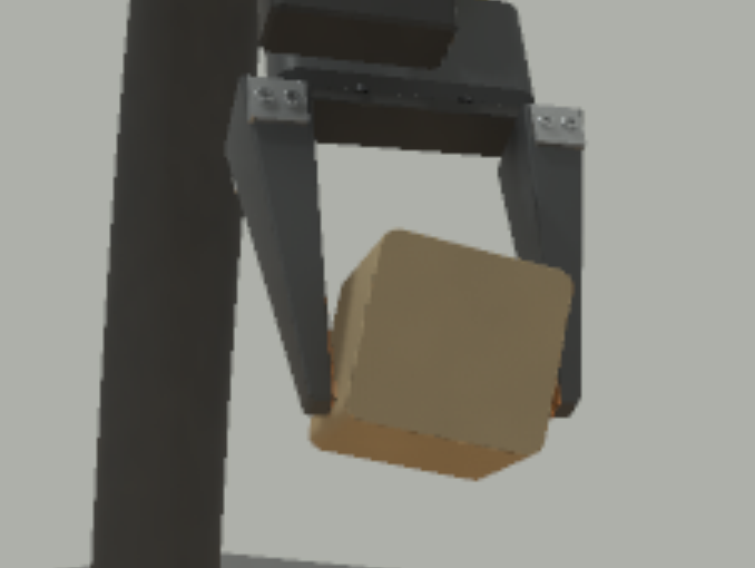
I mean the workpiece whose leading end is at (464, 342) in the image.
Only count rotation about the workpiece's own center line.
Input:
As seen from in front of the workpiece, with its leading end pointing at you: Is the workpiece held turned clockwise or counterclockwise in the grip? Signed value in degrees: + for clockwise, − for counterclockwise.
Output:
12.2

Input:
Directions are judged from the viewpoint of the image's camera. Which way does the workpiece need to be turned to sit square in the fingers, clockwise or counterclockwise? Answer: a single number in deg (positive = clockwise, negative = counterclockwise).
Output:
-12.2
